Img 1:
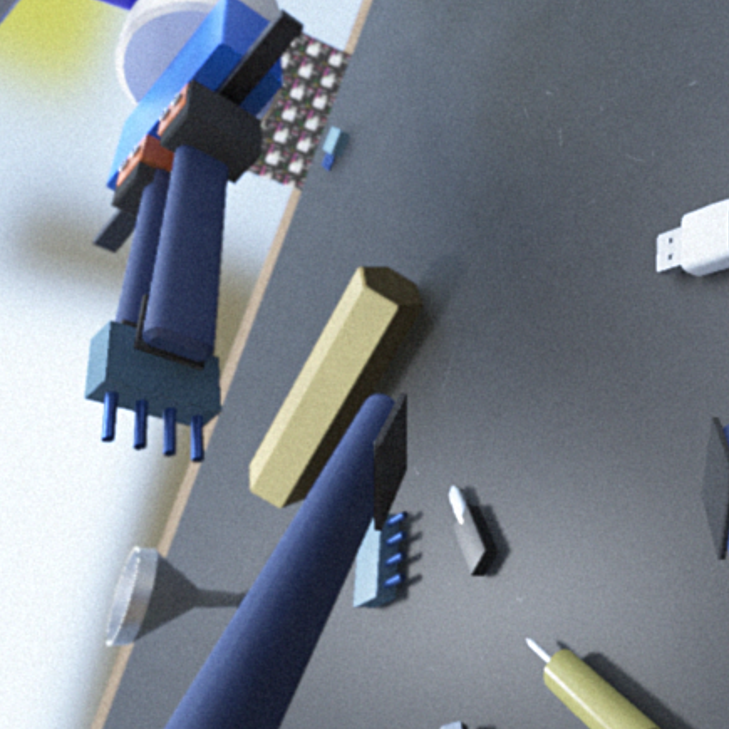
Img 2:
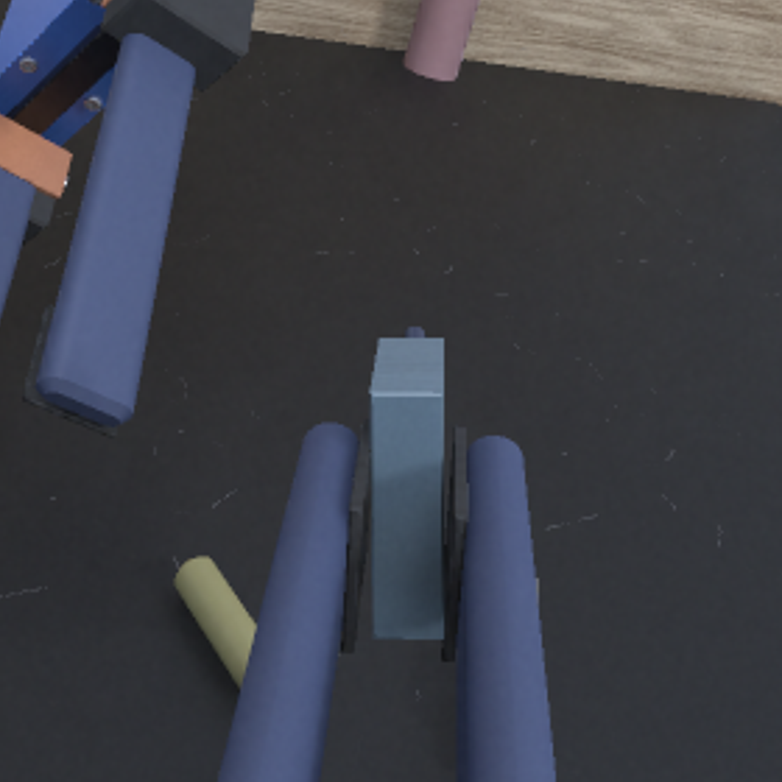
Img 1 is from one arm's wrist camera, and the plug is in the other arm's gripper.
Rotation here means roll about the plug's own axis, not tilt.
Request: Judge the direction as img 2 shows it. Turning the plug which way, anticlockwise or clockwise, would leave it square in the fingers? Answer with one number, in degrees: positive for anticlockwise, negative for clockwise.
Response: -4
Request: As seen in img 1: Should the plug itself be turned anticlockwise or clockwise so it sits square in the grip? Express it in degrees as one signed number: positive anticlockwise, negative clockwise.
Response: 4
